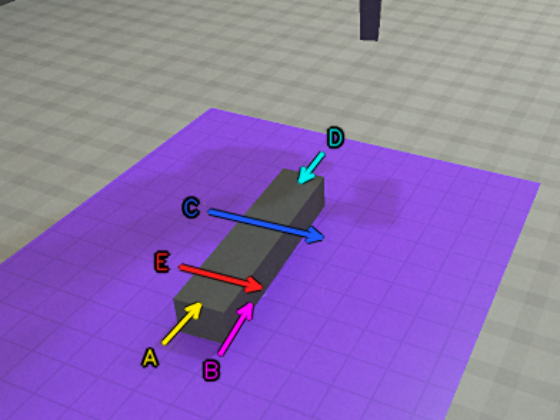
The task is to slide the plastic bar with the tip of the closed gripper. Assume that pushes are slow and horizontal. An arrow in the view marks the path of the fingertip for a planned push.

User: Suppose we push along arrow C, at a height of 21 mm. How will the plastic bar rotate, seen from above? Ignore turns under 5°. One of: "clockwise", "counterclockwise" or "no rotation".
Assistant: clockwise
